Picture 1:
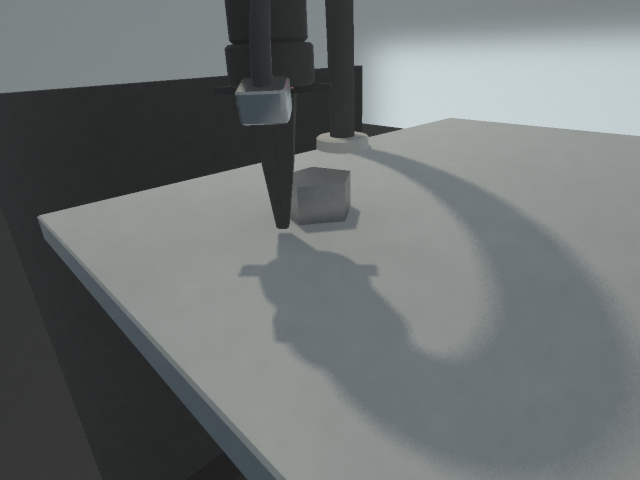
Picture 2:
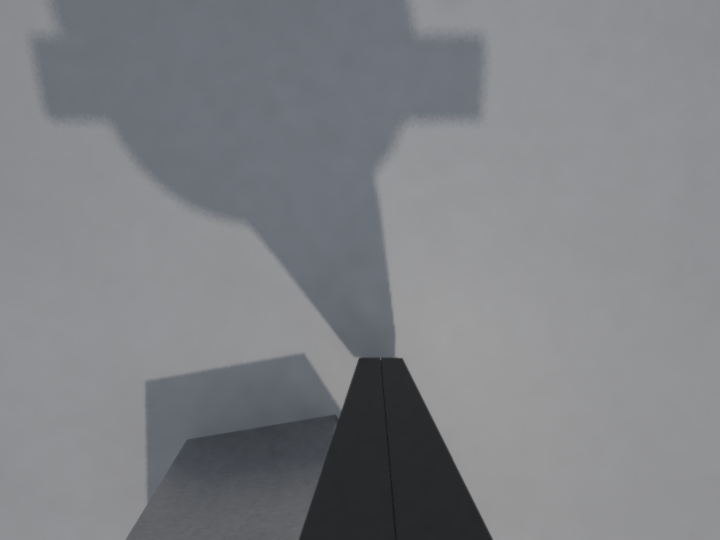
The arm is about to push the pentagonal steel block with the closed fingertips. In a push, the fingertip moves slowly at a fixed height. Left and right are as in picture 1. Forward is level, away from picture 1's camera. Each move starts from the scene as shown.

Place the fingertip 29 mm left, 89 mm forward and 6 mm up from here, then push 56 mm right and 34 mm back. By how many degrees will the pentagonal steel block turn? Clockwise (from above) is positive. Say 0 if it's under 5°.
0

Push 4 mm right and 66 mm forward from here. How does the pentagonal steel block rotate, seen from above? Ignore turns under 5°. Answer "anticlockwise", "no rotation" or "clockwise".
clockwise

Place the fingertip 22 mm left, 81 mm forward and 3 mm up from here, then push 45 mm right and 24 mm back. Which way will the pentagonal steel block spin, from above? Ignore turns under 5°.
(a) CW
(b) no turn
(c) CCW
b

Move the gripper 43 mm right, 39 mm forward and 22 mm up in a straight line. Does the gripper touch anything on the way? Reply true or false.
true

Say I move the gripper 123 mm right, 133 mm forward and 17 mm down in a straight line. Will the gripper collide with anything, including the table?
Yes.

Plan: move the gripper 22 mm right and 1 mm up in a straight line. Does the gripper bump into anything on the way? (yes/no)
no

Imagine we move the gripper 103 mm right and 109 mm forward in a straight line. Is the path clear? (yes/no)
no
